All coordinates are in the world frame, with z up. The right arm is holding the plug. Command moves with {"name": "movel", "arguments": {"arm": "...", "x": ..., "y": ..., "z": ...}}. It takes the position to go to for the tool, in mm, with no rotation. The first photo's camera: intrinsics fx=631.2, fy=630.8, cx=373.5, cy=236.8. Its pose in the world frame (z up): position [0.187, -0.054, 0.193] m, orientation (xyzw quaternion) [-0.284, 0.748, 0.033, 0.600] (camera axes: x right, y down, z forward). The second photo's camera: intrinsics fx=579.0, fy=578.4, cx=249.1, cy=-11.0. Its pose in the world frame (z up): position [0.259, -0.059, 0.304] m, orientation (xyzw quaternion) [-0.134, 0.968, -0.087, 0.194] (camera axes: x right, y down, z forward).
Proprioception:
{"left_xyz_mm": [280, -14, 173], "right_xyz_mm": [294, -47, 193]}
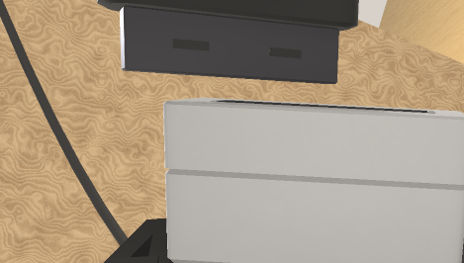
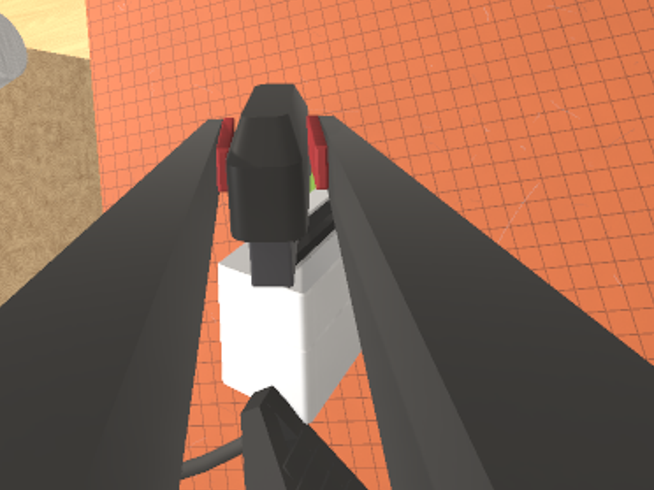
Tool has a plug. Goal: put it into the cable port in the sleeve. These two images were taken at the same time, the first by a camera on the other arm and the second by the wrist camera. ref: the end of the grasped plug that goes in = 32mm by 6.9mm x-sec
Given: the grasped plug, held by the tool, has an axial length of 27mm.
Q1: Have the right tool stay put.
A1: {"name": "movel", "arguments": {"arm": "right", "x": 294, "y": -47, "z": 193}}
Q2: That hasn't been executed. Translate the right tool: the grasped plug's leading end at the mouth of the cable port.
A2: {"name": "movel", "arguments": {"arm": "right", "x": 291, "y": -48, "z": 179}}
